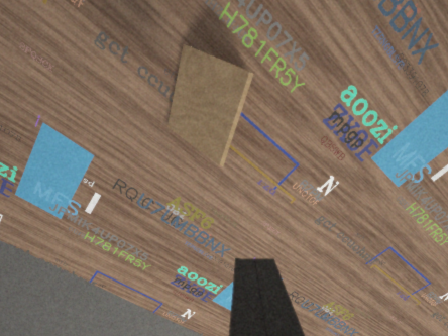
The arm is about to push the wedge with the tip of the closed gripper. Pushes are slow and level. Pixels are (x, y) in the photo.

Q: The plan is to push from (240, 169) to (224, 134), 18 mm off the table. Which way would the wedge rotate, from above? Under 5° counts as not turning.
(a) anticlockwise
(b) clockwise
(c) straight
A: b
